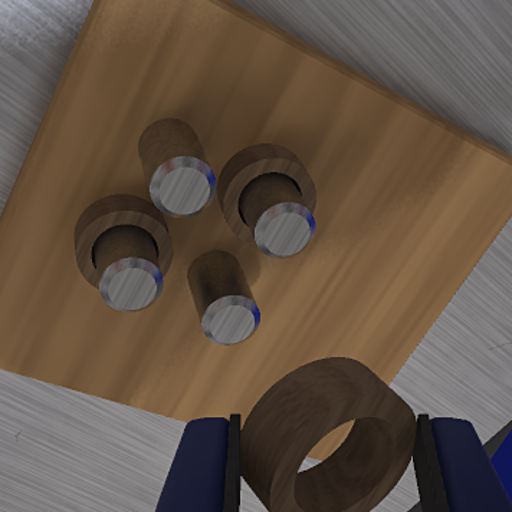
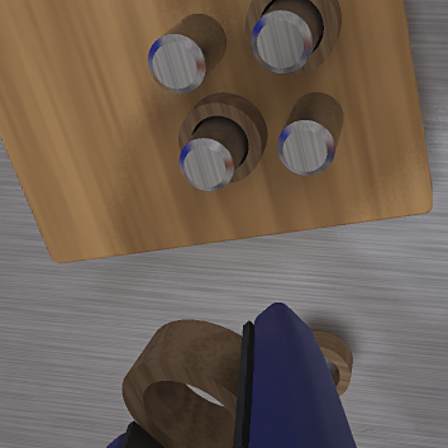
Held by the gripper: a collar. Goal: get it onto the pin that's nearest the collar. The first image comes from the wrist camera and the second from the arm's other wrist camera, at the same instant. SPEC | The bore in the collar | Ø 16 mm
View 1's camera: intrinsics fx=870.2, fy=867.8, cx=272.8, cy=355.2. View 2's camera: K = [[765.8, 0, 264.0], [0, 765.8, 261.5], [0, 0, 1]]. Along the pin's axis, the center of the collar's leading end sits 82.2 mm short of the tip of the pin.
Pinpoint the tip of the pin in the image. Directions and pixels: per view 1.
[184, 191]
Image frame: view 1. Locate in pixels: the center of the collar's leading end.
[309, 427]
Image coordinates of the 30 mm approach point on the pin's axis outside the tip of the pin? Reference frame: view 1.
[209, 259]
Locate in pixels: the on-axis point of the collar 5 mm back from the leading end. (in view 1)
[328, 448]
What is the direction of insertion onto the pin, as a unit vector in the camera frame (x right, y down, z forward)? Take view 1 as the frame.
[-0.23, -0.57, 0.79]
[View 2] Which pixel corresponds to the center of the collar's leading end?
[217, 373]
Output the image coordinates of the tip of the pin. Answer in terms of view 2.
[305, 151]
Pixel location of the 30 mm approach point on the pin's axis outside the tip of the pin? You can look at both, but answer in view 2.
[285, 203]
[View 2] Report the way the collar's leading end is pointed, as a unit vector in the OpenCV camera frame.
[0.38, -0.62, 0.69]
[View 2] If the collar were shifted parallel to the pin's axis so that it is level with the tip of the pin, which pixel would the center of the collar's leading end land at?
[296, 168]
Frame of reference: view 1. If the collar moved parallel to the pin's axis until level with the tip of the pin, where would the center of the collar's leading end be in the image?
[206, 180]
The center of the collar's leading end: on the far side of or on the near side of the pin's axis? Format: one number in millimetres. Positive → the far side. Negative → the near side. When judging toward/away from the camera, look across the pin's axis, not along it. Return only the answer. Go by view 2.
5.2
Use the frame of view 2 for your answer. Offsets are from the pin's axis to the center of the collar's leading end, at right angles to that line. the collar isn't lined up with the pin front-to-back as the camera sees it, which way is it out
back, away from the camera
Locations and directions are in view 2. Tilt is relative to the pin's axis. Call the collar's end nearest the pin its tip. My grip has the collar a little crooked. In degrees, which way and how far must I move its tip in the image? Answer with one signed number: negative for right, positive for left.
8°
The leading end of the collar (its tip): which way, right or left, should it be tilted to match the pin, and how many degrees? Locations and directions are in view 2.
Left, 8°
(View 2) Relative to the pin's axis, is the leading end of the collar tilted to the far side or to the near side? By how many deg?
near side, 14°
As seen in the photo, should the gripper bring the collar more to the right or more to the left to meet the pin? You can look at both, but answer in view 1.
It should bring it more to the left.
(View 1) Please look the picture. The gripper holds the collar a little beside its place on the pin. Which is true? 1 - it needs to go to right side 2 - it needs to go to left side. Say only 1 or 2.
2
